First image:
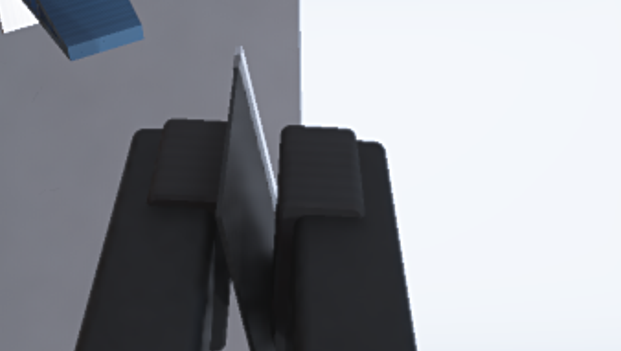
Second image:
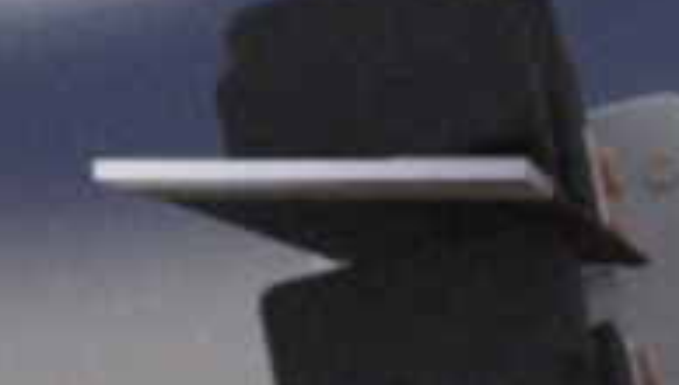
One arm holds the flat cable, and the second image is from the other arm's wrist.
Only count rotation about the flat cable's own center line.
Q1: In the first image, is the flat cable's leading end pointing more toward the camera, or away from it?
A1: away

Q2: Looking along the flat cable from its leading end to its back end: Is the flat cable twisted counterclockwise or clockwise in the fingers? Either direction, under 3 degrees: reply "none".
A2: clockwise

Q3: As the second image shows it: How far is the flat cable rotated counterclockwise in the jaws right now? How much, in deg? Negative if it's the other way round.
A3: -16
